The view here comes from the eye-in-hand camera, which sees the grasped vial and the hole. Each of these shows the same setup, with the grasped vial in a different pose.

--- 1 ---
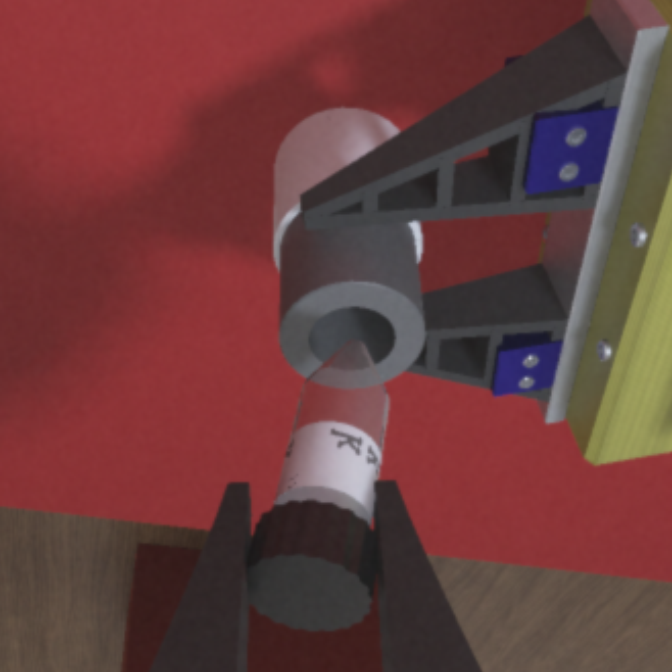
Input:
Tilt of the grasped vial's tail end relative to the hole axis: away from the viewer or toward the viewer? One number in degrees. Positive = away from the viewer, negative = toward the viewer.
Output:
-6

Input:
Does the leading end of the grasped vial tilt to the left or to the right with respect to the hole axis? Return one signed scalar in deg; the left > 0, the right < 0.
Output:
-9

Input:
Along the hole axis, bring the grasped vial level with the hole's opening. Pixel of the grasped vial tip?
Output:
[353, 307]

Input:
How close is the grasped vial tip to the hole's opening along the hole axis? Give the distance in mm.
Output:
11.9 mm

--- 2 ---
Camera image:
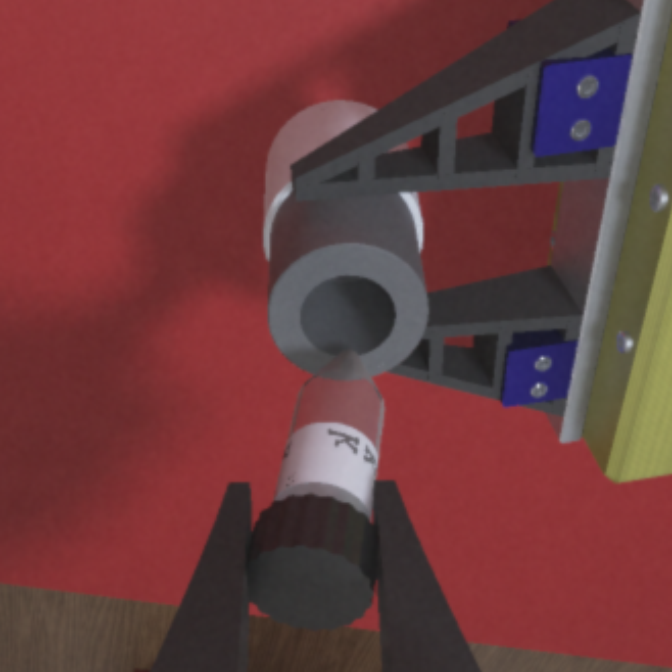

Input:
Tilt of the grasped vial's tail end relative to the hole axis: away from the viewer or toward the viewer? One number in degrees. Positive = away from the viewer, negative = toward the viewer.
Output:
-1

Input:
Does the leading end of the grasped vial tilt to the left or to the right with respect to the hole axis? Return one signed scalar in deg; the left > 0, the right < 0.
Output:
-8

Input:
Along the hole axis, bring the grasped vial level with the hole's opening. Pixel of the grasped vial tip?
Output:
[349, 357]

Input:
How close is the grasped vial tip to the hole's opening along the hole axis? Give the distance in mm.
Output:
0.5 mm

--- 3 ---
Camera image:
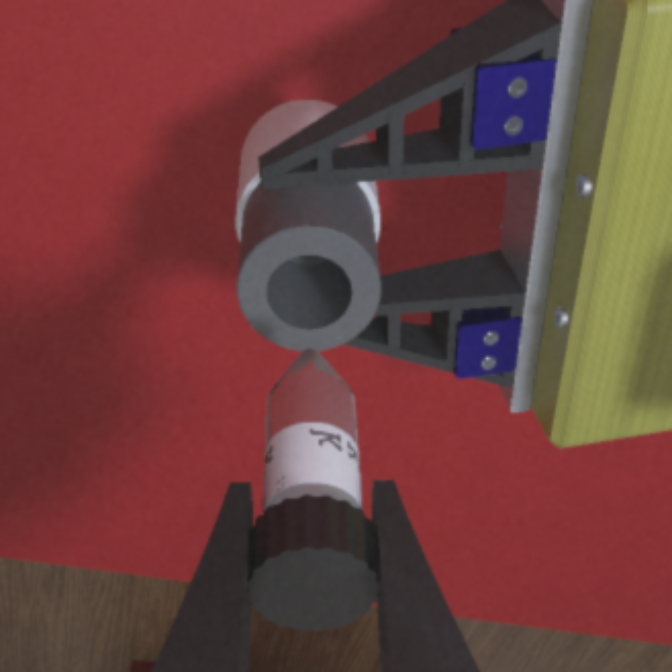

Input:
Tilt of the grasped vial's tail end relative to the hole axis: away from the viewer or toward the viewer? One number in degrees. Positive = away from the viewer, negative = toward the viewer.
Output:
0

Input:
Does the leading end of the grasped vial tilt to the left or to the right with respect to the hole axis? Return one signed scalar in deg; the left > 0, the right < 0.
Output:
0

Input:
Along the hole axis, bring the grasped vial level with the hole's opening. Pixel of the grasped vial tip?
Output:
[309, 293]

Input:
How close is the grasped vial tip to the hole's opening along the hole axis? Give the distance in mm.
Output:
23.6 mm

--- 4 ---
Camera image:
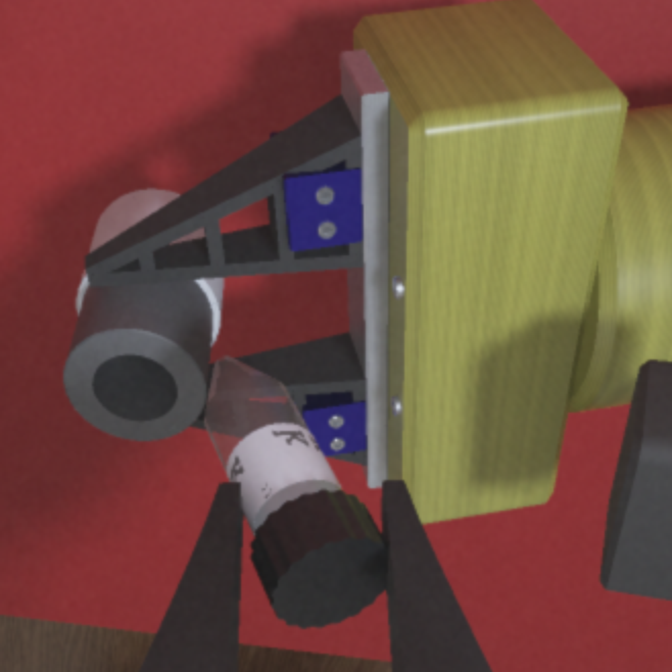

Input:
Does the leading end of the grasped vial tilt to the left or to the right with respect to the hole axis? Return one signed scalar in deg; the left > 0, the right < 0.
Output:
+19

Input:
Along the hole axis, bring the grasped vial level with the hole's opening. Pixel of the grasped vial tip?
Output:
[227, 325]

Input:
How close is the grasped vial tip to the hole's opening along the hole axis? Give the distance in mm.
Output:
14.1 mm

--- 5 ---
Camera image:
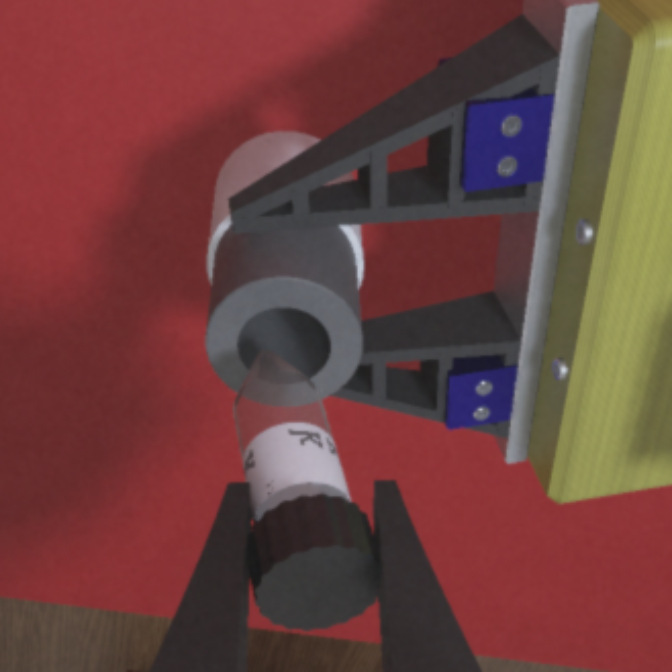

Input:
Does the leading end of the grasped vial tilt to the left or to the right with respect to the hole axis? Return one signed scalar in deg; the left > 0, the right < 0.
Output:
+9

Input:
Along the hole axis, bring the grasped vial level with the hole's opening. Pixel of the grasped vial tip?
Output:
[266, 356]

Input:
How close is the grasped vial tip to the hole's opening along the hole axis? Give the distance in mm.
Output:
0.5 mm
